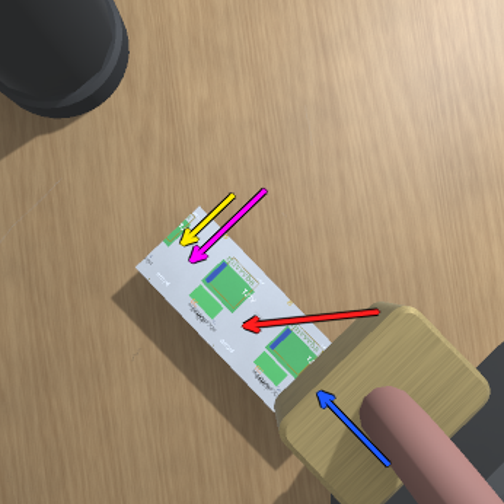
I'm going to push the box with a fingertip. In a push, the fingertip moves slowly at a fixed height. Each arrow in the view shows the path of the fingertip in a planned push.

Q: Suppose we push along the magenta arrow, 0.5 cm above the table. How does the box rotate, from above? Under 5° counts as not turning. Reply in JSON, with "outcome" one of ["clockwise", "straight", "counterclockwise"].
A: {"outcome": "counterclockwise"}
